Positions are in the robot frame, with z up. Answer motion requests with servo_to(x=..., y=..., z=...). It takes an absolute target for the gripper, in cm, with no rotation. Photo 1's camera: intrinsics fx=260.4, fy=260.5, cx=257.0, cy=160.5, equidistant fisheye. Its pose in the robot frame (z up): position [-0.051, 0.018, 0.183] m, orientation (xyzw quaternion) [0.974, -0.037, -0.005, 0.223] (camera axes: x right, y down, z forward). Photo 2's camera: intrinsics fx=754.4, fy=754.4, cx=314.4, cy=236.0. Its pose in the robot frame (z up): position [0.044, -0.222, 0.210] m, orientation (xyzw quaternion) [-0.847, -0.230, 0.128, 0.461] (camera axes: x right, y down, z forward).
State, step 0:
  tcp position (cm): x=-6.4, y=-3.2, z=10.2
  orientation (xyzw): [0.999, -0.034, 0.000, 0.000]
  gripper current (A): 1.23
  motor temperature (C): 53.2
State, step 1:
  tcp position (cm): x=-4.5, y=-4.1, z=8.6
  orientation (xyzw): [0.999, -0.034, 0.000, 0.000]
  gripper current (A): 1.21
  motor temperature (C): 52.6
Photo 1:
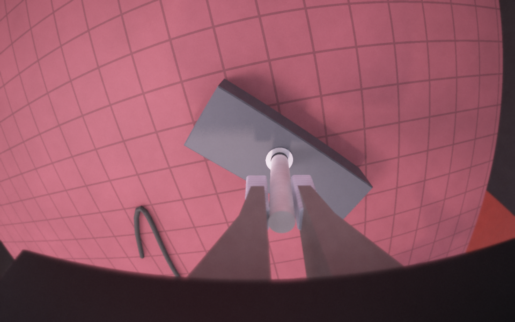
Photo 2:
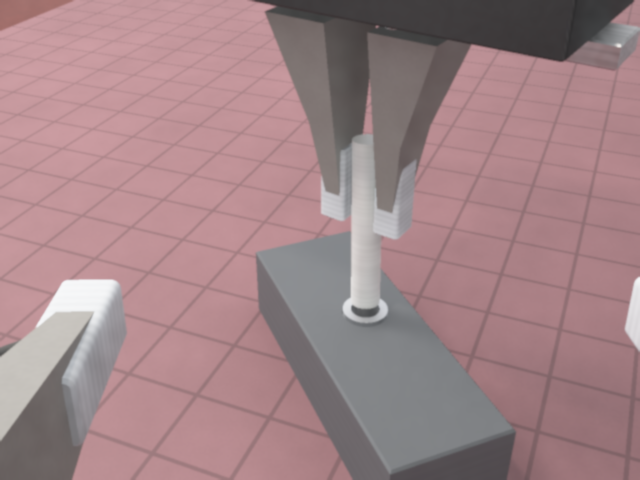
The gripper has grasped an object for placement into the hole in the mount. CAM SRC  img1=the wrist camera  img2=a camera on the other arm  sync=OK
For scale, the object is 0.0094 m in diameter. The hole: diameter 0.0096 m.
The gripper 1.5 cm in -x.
servo_to(x=-6.0, y=-4.1, z=8.6)
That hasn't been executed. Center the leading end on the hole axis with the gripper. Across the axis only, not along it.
servo_to(x=-4.5, y=-4.1, z=8.6)
